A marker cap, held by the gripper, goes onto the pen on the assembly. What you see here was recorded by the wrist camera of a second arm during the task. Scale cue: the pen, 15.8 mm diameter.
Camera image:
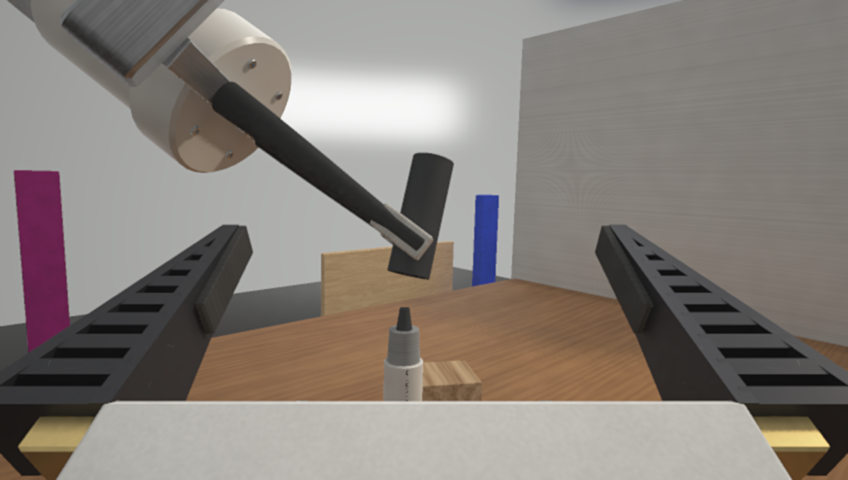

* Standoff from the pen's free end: 16 mm
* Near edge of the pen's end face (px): (404, 309)
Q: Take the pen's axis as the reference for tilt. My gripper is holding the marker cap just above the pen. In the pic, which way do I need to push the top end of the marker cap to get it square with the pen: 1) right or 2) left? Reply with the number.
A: 2
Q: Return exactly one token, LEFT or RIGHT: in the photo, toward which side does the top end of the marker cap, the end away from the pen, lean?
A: RIGHT
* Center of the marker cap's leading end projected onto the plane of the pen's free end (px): (407, 307)
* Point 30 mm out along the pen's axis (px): (405, 244)
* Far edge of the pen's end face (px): (404, 306)
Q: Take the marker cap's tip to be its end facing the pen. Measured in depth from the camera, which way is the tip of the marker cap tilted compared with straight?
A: Toward the camera
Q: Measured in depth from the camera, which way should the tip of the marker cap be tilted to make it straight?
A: Away from the camera
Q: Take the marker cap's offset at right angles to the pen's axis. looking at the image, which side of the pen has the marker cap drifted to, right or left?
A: right
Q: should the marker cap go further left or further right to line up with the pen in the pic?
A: further left
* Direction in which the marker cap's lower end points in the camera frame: [-0.21, 0.97, -0.13]
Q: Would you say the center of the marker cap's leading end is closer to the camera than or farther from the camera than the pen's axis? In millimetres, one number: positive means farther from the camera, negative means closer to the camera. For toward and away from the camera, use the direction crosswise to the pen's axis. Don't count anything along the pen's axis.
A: +1
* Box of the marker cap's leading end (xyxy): [386, 270, 429, 279]
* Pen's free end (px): (404, 308)
